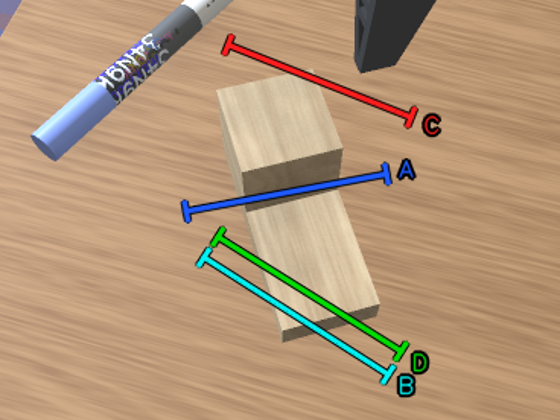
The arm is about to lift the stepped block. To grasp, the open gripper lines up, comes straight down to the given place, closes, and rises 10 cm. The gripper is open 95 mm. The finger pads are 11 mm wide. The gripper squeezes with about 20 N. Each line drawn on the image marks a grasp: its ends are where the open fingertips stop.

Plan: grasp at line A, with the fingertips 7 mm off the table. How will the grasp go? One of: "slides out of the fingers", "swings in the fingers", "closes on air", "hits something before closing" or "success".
success
